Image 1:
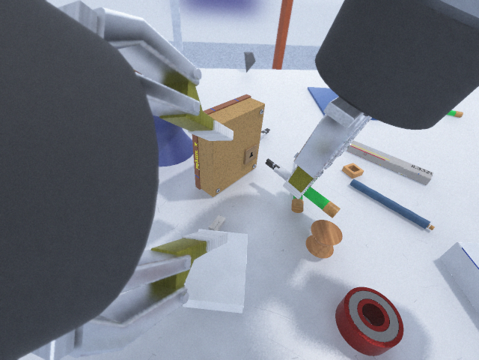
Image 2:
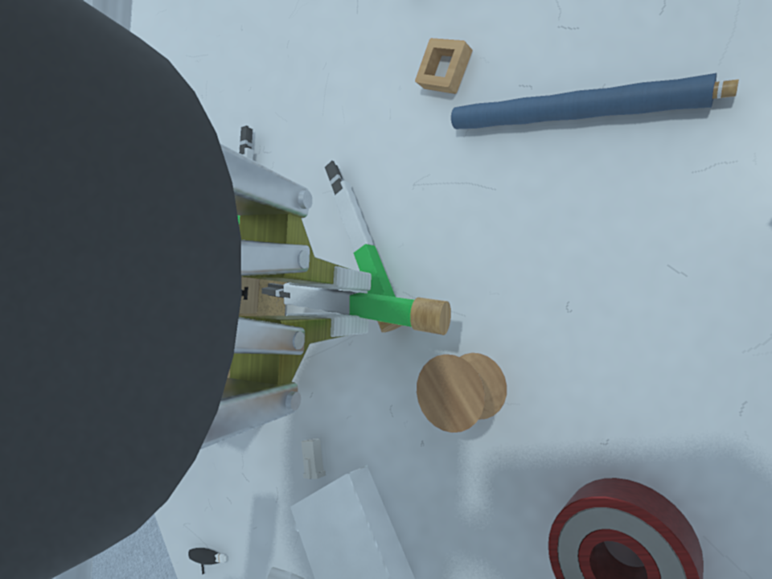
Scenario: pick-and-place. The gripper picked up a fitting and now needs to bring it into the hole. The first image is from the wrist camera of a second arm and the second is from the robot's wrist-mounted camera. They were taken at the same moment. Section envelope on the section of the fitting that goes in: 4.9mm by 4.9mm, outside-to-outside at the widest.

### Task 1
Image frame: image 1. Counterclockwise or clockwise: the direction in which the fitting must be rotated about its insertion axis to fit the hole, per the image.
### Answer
clockwise
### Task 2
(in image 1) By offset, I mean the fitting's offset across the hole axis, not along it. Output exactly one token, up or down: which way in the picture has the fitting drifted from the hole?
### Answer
up
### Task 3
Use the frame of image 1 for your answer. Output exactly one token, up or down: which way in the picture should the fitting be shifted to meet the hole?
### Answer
down
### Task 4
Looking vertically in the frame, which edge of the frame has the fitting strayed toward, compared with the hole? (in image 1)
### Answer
The top edge
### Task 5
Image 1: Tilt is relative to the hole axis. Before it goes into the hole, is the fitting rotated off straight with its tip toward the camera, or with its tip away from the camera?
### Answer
It's rotated with its tip toward the camera.
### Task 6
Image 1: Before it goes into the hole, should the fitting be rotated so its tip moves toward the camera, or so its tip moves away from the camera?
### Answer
It should be rotated so its tip moves away from the camera.
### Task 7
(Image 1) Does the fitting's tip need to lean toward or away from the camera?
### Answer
It needs to lean away from the camera.
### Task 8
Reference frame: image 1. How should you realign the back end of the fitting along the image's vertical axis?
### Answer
Tilt it up
